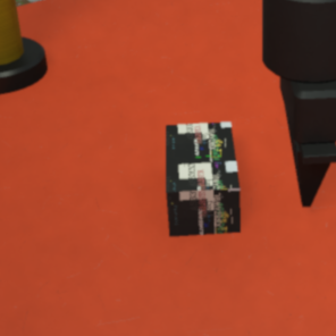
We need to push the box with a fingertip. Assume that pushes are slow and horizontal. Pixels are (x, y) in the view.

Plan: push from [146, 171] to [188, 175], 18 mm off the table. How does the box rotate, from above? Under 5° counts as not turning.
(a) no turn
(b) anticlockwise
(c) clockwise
a
